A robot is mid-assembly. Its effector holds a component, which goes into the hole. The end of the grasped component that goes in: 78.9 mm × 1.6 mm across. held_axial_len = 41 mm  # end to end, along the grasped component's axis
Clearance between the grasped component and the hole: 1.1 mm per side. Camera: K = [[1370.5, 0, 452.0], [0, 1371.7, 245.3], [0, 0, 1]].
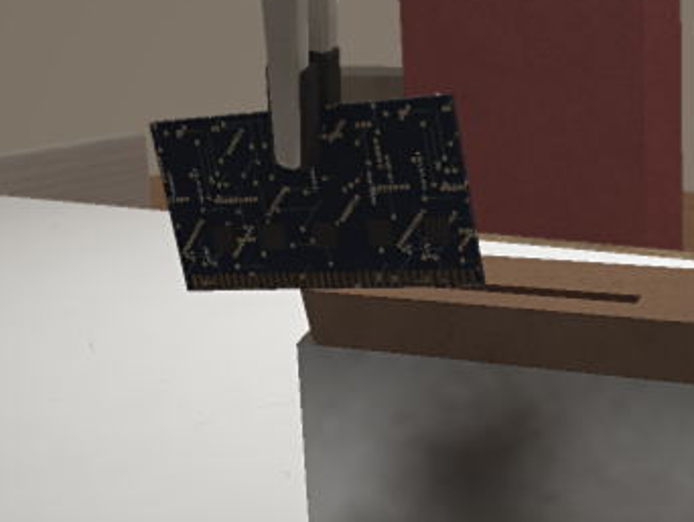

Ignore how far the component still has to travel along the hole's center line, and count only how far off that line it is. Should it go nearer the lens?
No
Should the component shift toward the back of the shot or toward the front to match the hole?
Toward the back
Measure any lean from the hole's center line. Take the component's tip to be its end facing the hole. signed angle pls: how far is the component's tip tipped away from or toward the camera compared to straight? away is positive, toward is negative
-12°
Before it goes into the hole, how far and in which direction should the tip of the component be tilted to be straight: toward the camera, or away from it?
12° away from the camera
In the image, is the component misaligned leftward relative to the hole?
Yes
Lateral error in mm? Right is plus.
-35.3 mm
